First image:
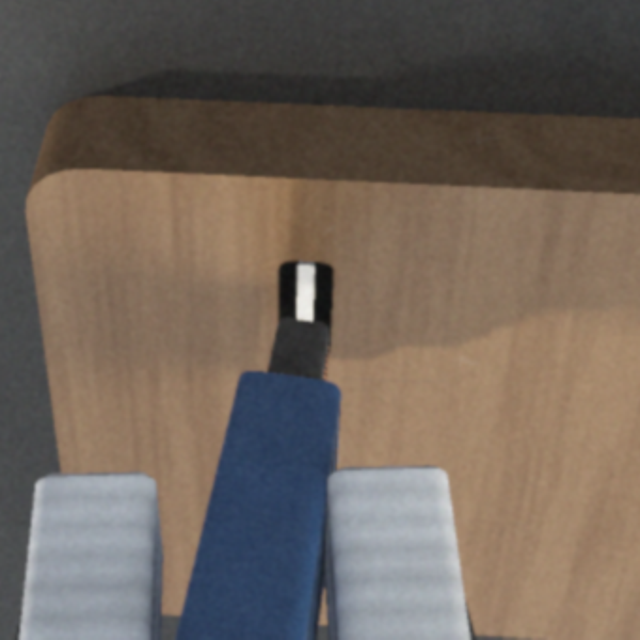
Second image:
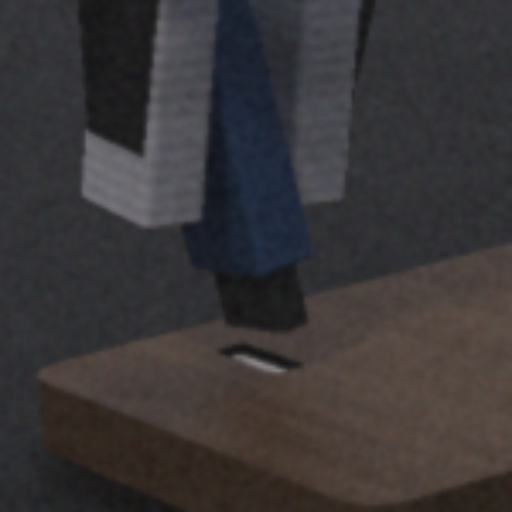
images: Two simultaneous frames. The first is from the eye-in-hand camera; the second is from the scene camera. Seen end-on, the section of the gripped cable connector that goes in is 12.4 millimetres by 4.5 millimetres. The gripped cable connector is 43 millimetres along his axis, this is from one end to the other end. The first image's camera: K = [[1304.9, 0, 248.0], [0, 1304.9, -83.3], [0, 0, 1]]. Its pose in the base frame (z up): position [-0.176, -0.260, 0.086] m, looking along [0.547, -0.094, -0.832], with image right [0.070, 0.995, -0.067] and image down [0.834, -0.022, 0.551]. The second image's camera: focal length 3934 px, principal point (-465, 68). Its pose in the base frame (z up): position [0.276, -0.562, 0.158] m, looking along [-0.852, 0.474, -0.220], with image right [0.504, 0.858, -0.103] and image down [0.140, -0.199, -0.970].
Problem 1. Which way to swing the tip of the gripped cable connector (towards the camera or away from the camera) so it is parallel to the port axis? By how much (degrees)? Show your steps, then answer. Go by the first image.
Tip at (301, 372)
20 mm back along its center line: (263, 574)
If it were straight, that would be at (292, 600)
The difference has a component of 20.7 px towards the camera
At about 7.52 px/mm, that's 20.7 / 7.52 = 2.8 mm
Its rear end leans asin(2.8 / 20) = 8° that way, so its tip points away from the camera
Answer: Towards, 8 deg
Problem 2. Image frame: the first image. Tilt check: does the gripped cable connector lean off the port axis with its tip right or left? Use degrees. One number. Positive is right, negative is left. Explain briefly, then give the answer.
Tip at (301, 372)
20 mm back along its center line: (263, 574)
If it were straight, that would be at (292, 600)
The difference has a component of 29.7 px left
At about 13.68 px/mm, that's 29.7 / 13.68 = 2.2 mm
Its rear end leans asin(2.2 / 20) = 6° that way, so its tip points right
Answer: 6
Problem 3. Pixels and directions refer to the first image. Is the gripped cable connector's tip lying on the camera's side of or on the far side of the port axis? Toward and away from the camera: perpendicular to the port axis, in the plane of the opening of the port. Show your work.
The first image: tip at (301, 372), port at (304, 311)
The second image: tip at (267, 324), port at (259, 358)
Let g be the gap along the axis, d the offset away from the first image's camera, and s the offset to the right in the first image
s ≈ -0.1 mm
In the first image it looks 5.1 mm out along the axis: 0.77 g + 0.64 d = 5.1
In the second image it looks 4.0 mm out along the axis: 0.95 g - 0.25 d + 0.18 s = 4.0
Solving: g = 4.8 mm, d = 2.2 mm
Answer: Far side
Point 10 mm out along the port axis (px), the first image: (301, 408)
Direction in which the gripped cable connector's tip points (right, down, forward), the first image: [0.17, -0.42, 0.89]
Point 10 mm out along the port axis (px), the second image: (254, 279)
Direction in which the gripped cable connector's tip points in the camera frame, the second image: [0.26, 0.96, 0.14]
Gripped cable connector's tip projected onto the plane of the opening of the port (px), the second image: (270, 362)
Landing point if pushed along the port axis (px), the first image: (303, 327)
